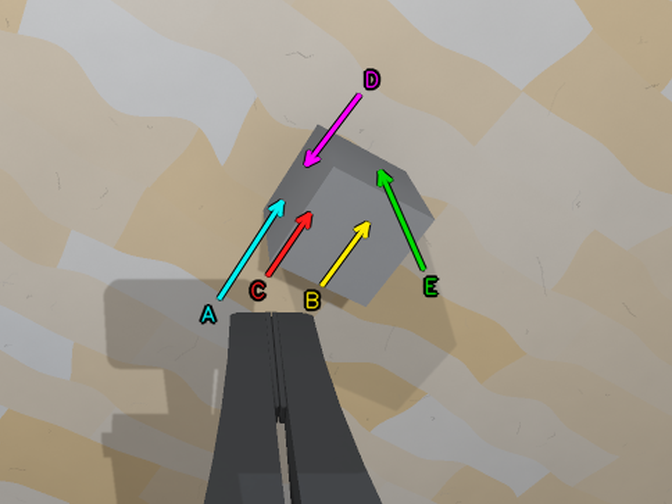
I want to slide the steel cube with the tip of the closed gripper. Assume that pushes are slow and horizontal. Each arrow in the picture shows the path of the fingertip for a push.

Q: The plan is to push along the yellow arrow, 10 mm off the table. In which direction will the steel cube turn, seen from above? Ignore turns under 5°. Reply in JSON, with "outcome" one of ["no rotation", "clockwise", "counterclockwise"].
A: {"outcome": "counterclockwise"}
